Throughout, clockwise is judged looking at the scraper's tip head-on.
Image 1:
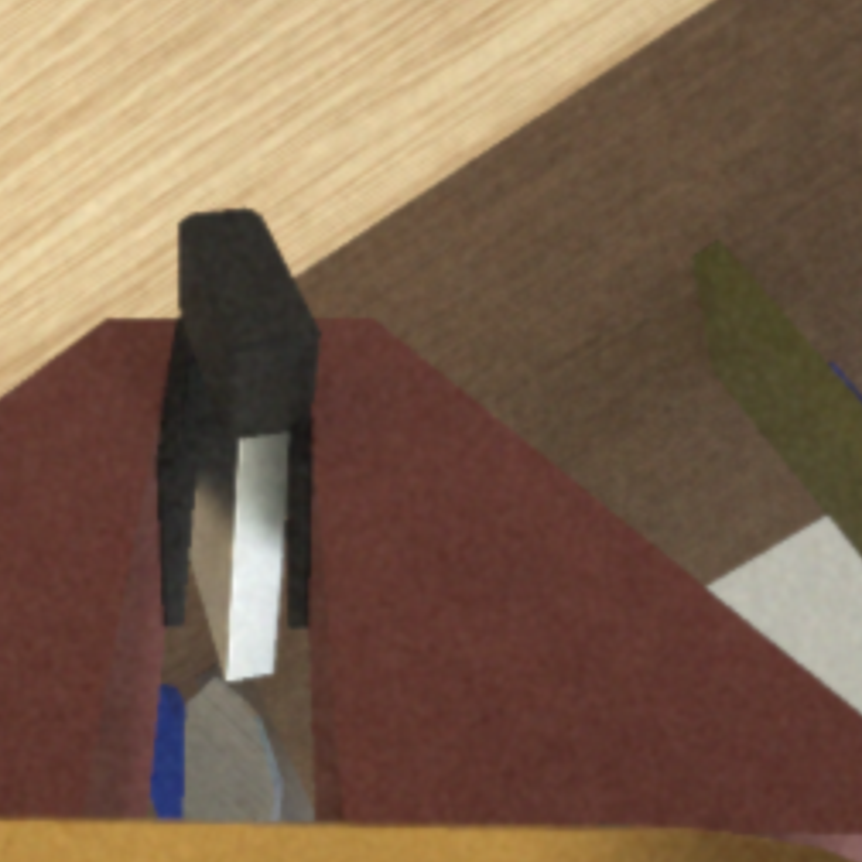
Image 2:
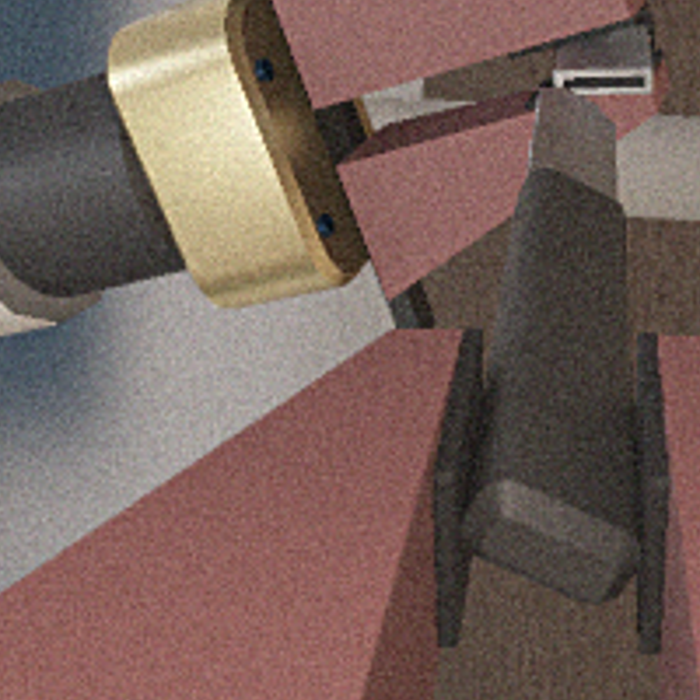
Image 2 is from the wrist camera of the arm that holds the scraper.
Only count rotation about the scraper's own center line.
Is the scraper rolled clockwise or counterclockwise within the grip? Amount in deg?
Counterclockwise, 26°
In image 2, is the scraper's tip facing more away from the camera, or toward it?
Away
